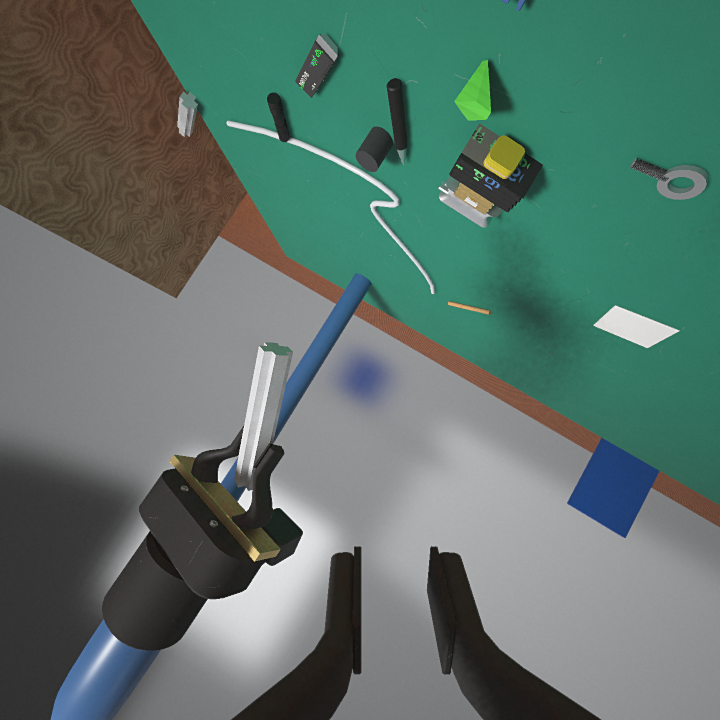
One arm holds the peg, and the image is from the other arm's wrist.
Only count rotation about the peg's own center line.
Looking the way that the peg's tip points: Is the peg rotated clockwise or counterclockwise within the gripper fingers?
Counterclockwise
